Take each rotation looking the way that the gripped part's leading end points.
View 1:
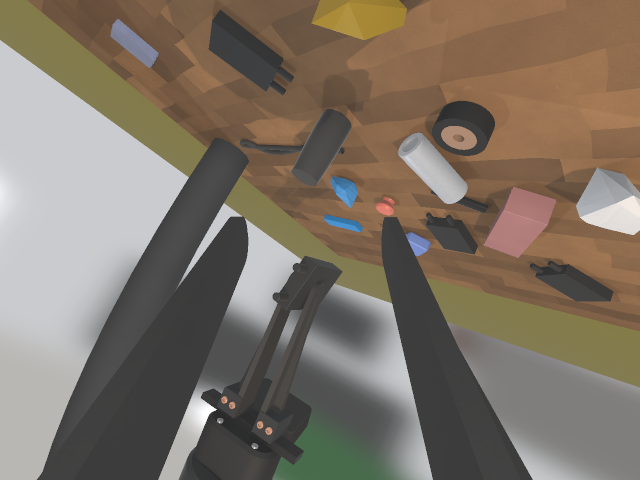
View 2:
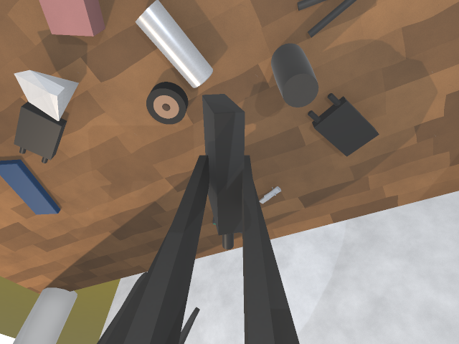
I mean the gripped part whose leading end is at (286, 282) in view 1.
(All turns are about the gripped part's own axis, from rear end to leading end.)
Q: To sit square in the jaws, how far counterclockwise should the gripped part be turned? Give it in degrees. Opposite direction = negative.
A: -14
